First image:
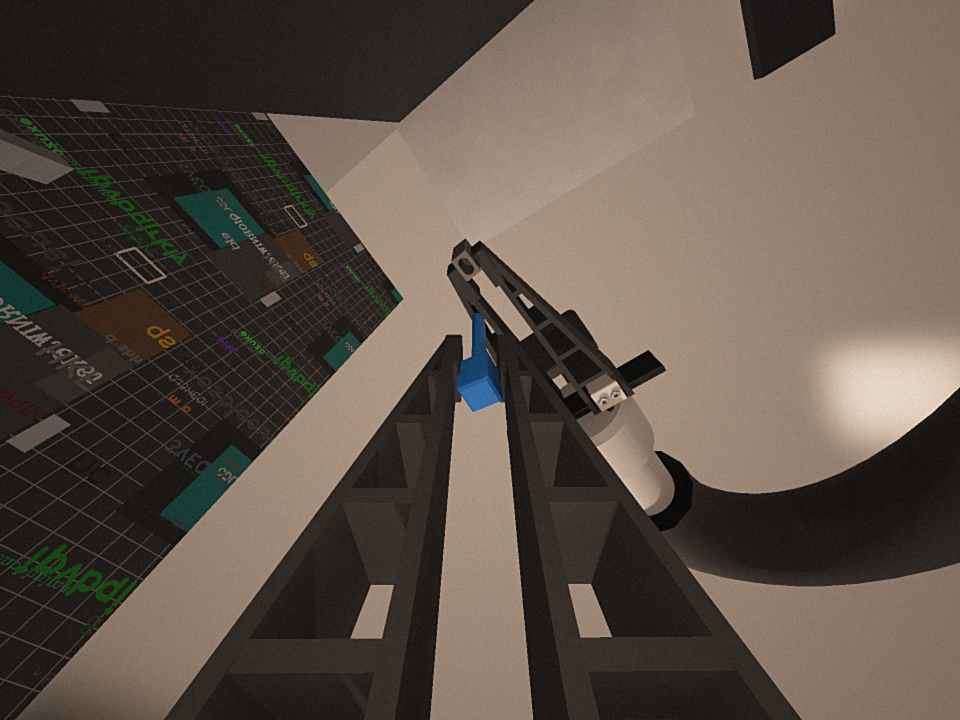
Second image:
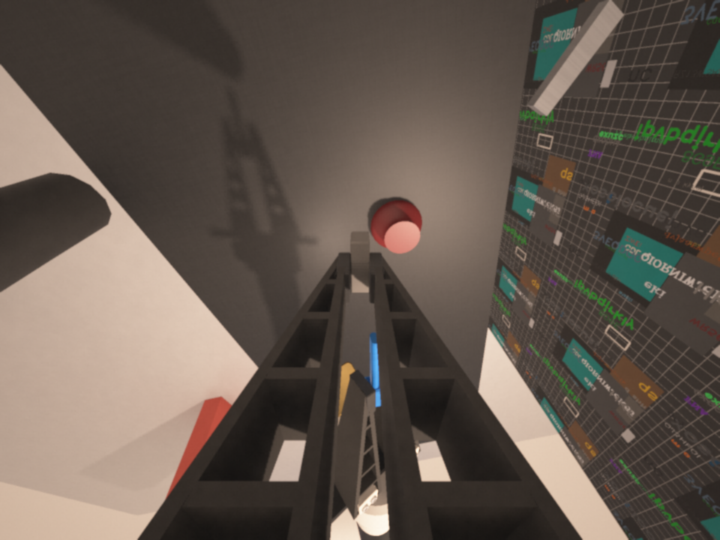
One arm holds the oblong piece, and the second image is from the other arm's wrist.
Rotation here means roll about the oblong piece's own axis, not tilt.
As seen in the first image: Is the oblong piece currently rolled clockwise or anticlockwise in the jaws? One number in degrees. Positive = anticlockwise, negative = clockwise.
+26.7
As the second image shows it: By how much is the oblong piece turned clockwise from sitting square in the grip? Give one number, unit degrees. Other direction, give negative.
+26.7
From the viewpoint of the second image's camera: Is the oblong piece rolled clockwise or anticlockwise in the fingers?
clockwise
